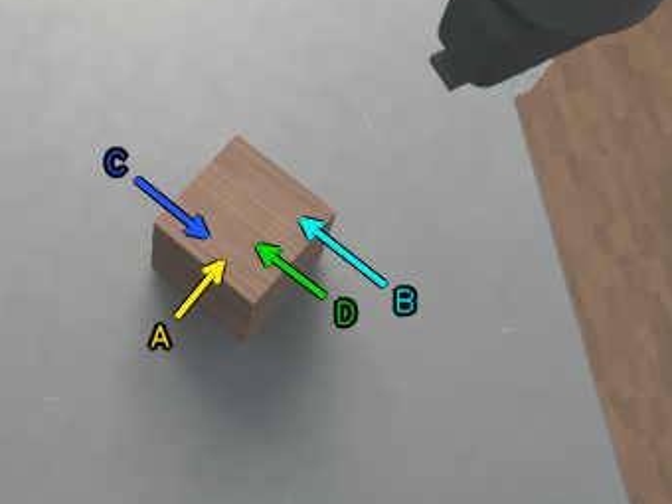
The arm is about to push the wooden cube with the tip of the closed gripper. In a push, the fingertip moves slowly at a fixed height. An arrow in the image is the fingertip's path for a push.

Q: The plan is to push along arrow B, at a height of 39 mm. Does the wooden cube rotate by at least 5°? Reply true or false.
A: true
